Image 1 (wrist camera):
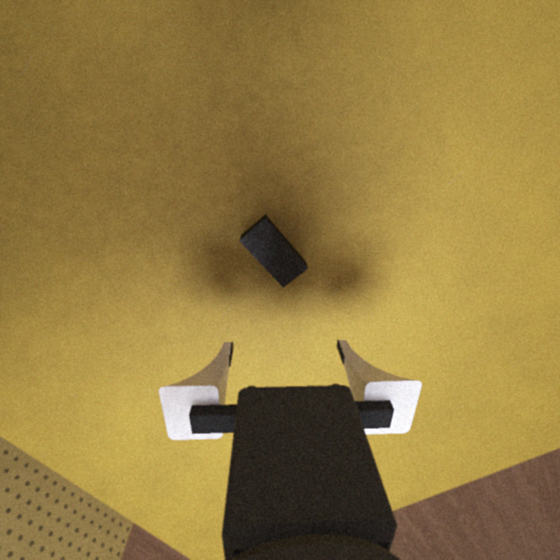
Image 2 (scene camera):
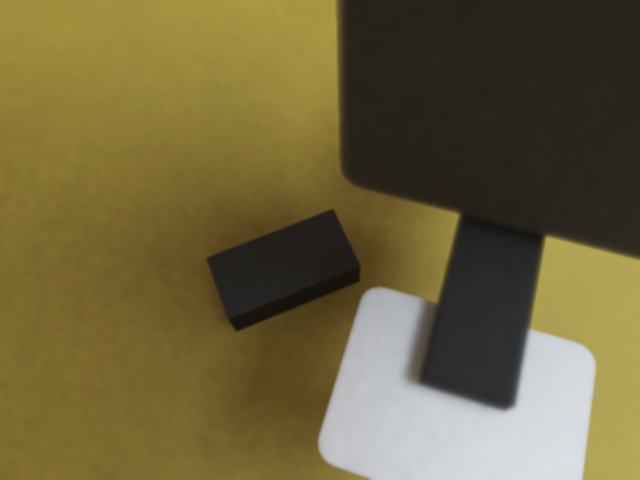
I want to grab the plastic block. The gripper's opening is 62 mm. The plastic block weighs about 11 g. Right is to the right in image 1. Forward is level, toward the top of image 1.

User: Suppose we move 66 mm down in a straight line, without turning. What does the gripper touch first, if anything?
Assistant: The table
